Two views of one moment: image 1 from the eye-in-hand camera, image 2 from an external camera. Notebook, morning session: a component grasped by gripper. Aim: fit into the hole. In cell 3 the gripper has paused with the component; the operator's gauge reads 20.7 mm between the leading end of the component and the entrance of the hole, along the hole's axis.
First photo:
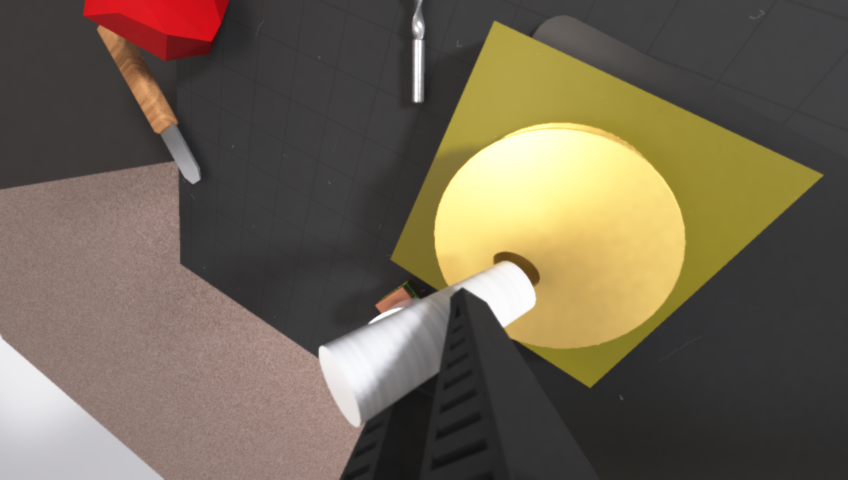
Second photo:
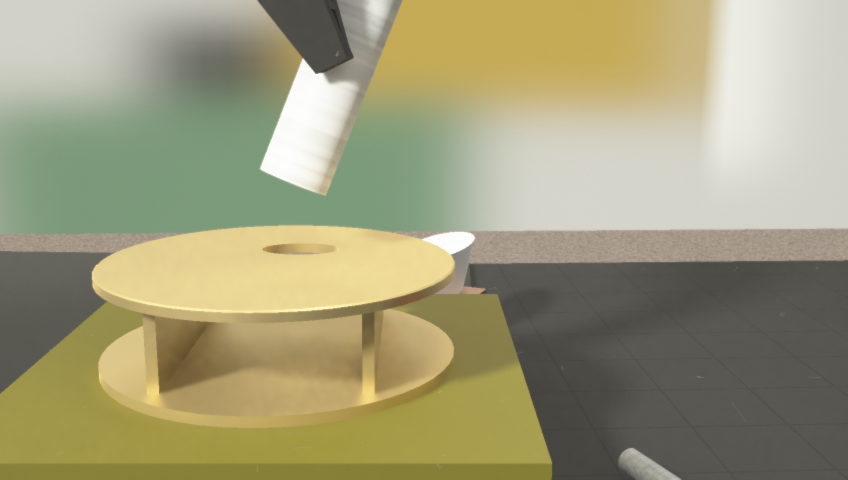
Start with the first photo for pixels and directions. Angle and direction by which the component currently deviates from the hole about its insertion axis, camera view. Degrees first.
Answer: 17° clockwise
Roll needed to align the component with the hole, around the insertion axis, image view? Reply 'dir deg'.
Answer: ccw 17
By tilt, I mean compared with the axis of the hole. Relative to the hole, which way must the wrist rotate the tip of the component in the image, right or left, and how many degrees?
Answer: Left, 23 degrees
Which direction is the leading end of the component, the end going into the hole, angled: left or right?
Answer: right
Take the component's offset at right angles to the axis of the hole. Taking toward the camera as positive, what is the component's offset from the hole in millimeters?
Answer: 4.7 mm
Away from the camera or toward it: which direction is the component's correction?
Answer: Away from the camera.
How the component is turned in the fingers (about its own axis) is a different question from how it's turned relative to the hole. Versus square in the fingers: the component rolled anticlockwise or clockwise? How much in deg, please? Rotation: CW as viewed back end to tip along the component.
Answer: 2° clockwise
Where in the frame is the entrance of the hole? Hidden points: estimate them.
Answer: (515, 270)
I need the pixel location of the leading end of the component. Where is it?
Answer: (515, 284)
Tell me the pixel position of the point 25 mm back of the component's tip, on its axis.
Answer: (475, 307)
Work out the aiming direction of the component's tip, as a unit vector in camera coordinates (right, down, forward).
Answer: [0.72, -0.23, 0.65]
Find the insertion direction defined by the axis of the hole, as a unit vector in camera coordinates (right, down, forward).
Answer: [0.40, -0.36, 0.84]
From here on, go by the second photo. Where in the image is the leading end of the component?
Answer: (292, 181)
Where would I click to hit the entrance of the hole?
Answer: (300, 248)
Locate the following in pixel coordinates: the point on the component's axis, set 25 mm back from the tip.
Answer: (325, 99)
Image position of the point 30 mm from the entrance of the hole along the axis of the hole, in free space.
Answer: (298, 147)
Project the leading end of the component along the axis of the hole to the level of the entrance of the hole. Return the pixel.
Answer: (294, 252)
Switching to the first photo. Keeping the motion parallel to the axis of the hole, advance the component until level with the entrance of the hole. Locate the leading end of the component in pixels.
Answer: (523, 263)
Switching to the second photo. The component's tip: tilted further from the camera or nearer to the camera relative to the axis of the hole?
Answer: Nearer
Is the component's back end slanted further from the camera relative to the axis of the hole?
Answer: Yes
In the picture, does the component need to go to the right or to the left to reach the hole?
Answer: It needs to go to the right.
